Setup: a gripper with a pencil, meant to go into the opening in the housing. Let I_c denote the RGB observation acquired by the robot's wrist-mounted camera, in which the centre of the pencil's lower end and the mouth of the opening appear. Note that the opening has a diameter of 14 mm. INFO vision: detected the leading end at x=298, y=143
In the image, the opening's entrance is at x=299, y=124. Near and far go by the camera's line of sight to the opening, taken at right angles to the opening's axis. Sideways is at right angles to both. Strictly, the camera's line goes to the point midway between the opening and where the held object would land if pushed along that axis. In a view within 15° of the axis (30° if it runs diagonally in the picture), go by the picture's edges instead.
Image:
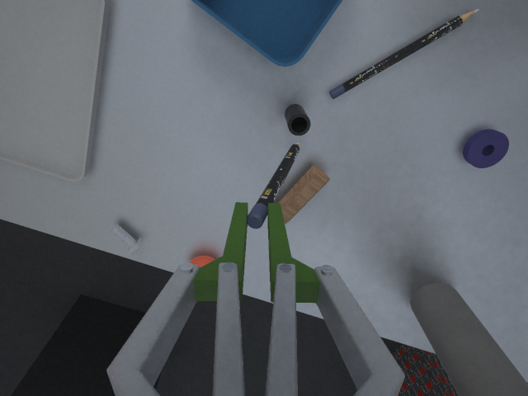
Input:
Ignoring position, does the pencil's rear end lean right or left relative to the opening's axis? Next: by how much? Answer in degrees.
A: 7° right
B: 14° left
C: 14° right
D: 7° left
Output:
B
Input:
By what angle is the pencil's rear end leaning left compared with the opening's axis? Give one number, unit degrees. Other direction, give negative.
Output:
14
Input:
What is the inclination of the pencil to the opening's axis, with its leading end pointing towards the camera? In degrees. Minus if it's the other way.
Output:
-7
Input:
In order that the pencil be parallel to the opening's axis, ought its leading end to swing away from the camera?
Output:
no
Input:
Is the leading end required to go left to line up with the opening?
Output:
no
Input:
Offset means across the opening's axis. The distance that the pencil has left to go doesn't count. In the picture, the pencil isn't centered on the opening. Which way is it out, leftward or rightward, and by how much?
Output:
Leftward, 7 mm
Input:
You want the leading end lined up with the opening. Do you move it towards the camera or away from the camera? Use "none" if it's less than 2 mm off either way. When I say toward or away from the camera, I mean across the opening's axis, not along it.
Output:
towards
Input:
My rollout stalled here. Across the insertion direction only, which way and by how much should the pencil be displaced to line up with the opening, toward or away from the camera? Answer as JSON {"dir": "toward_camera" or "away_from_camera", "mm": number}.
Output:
{"dir": "toward_camera", "mm": 13}
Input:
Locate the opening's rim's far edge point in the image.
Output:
x=302, y=132
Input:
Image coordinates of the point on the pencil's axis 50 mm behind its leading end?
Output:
x=287, y=162
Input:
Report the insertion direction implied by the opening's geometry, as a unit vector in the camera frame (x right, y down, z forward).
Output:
[0.01, -0.47, 0.88]
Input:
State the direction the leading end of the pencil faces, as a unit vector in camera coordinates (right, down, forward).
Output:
[0.28, -0.44, 0.85]
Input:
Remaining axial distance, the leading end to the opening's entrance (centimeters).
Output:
Can't tell exactly from this far: probably 0.1 to 3 cm. A closer look would settle it.
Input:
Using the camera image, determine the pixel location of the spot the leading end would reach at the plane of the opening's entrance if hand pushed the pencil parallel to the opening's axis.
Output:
x=297, y=140
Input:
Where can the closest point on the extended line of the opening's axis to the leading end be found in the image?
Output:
x=300, y=127
